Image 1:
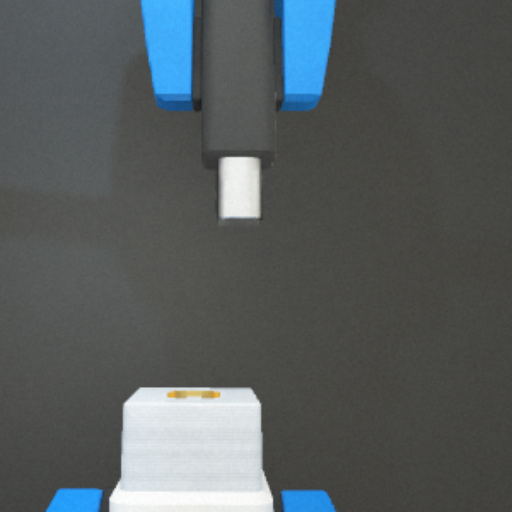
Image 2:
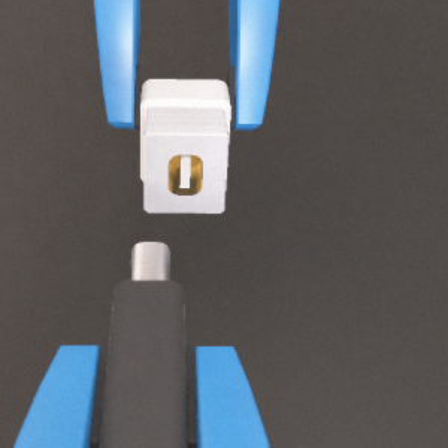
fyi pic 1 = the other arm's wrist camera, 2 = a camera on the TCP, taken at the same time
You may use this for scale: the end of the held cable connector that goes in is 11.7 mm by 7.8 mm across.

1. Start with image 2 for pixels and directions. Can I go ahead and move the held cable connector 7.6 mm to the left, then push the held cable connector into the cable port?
No. That move goes the wrong way. Shift the held cable connector 7.6 mm to the right. Then push it straight in.
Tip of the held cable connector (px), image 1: [238, 222]
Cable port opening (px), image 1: [193, 394]
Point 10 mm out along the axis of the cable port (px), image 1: [194, 329]
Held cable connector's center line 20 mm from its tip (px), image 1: [237, 112]
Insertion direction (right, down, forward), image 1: [0.00, 0.95, -0.31]
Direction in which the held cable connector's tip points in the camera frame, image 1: [0.00, 0.95, -0.31]
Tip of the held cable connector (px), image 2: [150, 263]
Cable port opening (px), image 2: [185, 175]
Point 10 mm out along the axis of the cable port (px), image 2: [186, 203]
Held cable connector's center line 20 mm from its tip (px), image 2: [147, 351]
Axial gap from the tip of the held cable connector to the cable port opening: 27.7 mm
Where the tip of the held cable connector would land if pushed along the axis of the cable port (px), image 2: [154, 174]
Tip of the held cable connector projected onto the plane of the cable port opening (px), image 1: [240, 394]
